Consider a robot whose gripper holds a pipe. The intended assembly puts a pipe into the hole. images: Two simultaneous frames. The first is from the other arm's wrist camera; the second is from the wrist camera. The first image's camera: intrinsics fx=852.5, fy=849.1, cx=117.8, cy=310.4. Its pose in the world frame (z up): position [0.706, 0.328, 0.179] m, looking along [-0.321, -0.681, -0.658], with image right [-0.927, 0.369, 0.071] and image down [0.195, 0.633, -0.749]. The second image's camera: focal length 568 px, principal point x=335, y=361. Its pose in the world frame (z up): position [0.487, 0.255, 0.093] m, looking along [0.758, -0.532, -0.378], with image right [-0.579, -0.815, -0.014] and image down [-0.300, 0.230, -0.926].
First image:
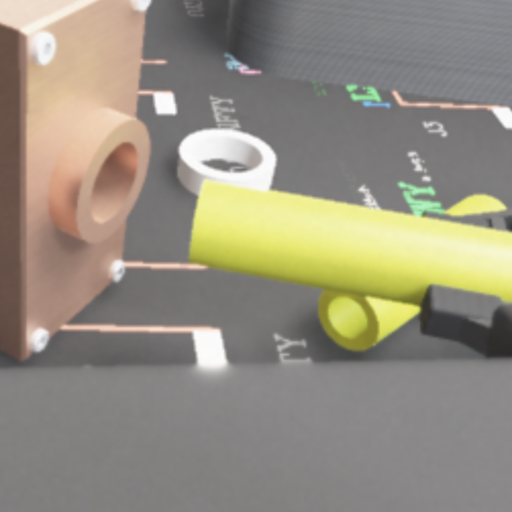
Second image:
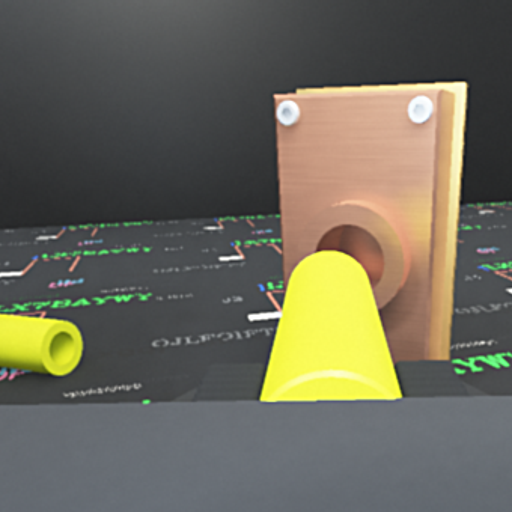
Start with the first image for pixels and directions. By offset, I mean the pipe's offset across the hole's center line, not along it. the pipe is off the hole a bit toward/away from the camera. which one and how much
away, 3.9 mm
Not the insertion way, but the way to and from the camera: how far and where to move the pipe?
3.9 mm closer to the camera
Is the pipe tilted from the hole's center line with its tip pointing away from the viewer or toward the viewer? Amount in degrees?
toward, 17 degrees
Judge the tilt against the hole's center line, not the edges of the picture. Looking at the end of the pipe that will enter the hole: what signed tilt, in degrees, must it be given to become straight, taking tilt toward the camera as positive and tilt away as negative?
-17°
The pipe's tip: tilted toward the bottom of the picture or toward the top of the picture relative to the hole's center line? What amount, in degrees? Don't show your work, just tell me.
down, 13 degrees
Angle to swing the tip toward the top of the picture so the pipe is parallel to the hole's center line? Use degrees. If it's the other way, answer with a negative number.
13
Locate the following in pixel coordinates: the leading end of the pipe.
x=197, y=222
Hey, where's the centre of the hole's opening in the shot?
x=114, y=182
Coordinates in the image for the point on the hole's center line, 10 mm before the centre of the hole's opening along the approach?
x=146, y=195
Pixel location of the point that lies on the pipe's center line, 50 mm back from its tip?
x=391, y=257
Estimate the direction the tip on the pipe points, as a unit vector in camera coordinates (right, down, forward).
[-0.97, -0.19, 0.12]
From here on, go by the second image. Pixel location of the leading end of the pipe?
x=329, y=292
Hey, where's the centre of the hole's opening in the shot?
x=348, y=261
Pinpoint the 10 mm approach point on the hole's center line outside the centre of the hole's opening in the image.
x=338, y=268
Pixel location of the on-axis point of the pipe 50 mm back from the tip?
x=330, y=360
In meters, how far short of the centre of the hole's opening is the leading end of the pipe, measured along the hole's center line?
0.0245 m
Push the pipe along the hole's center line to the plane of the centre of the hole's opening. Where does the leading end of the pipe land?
x=356, y=272
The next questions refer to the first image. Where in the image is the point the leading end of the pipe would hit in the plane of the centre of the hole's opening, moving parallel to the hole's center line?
x=119, y=188
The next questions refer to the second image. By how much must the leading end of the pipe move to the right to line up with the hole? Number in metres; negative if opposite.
-0.0025
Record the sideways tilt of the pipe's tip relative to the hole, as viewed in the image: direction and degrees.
Left, 21°
